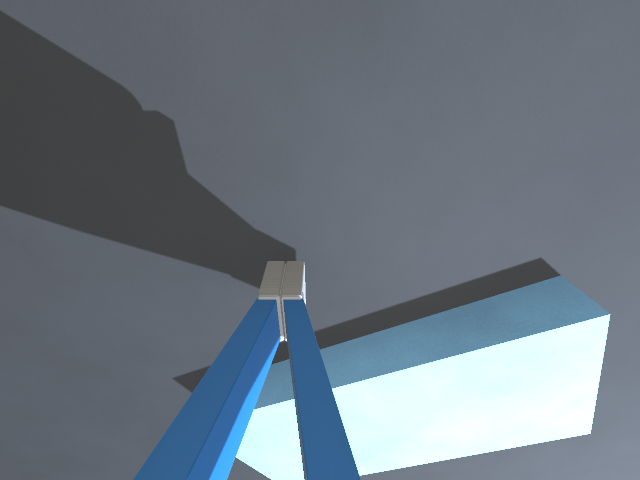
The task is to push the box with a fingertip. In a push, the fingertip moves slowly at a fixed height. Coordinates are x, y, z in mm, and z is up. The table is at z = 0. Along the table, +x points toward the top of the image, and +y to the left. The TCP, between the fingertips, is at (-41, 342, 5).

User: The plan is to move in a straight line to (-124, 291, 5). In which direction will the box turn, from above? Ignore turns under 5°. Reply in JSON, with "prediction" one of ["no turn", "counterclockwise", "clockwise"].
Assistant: {"prediction": "no turn"}
